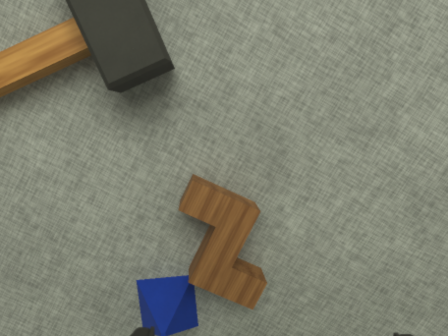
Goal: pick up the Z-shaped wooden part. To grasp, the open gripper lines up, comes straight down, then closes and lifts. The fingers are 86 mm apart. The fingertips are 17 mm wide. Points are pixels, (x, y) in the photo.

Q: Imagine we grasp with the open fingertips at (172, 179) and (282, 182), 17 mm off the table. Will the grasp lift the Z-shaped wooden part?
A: No.
